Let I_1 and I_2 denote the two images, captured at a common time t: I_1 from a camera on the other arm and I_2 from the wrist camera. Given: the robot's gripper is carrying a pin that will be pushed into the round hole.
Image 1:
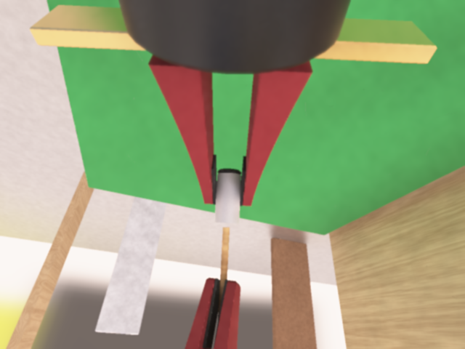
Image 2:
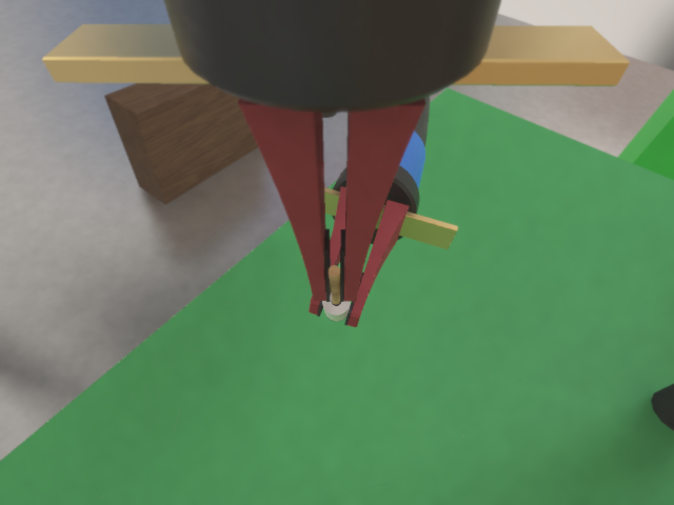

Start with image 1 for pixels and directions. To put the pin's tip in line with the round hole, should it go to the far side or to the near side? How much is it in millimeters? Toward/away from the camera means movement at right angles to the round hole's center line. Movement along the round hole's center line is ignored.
0.3 mm to the near side
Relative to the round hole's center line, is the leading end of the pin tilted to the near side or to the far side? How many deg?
0°
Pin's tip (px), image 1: (226, 227)
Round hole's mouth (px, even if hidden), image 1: (226, 222)
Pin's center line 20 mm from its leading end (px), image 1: (224, 259)
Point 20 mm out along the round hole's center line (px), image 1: (225, 255)
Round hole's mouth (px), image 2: (336, 300)
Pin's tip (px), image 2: (335, 300)
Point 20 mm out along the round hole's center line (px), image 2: (336, 294)
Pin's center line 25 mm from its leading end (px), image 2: (335, 292)
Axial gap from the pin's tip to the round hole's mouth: 2.9 mm
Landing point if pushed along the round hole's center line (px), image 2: (335, 301)
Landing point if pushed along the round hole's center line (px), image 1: (226, 222)
